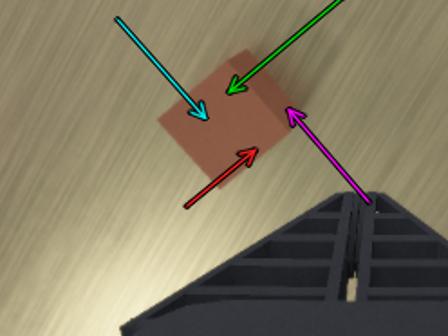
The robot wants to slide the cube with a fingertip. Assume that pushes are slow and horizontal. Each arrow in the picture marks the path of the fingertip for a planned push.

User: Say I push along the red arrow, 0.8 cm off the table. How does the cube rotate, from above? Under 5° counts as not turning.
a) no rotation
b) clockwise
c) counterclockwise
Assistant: c
